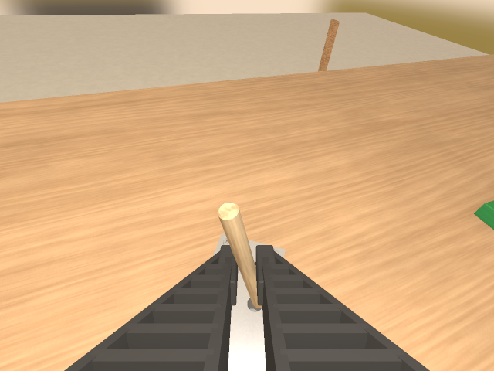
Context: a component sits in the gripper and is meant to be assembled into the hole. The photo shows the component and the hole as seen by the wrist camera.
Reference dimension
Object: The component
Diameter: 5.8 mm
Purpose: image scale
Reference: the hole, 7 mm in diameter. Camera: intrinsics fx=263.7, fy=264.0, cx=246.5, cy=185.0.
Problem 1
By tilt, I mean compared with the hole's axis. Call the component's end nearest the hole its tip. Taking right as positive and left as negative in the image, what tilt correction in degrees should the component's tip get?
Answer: -12°
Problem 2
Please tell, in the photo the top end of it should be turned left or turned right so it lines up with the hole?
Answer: right
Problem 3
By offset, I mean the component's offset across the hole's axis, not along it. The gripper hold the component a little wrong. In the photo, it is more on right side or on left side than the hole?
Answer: Right side
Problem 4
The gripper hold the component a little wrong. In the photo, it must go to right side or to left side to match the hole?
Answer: Left side
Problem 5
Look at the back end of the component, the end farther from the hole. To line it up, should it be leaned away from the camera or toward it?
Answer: Away
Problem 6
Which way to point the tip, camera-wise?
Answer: Toward the camera.
